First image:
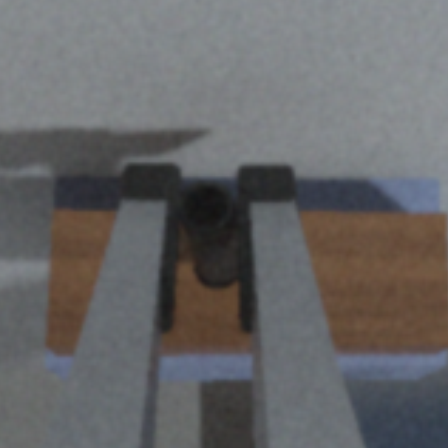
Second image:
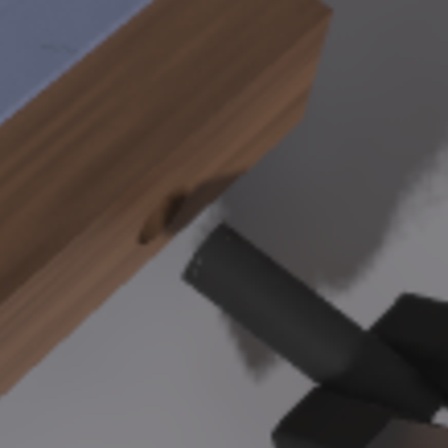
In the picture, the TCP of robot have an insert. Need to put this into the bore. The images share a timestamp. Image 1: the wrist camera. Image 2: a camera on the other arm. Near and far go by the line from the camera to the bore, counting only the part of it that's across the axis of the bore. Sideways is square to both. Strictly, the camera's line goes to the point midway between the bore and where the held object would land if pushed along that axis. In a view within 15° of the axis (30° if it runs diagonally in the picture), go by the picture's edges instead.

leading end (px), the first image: [219, 258]
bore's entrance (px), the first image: [217, 264]
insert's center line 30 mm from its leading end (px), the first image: [206, 208]
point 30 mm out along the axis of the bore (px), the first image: [220, 231]
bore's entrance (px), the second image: [162, 215]
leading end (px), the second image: [203, 250]
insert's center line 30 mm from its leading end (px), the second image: [417, 415]
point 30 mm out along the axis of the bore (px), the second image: [364, 381]
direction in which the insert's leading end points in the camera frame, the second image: [-0.77, -0.55, 0.34]
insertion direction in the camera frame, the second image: [-0.72, -0.54, 0.43]
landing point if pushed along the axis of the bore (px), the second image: [161, 216]
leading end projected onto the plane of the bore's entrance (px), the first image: [218, 264]

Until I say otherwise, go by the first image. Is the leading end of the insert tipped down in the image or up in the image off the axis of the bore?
down

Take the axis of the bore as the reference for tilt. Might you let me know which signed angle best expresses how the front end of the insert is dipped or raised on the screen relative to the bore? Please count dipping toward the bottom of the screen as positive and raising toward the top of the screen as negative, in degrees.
+4°

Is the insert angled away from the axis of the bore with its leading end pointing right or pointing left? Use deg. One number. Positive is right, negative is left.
4

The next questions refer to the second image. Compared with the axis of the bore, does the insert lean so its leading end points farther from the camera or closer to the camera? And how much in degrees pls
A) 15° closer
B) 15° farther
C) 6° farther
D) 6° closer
D

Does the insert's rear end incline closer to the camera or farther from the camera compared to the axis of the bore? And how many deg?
farther, 6°
